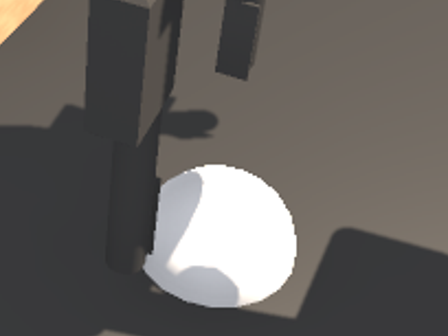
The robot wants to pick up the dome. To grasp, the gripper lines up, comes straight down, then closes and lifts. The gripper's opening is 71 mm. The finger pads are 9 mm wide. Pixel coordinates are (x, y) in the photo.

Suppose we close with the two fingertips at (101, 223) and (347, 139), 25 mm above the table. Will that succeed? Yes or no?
No
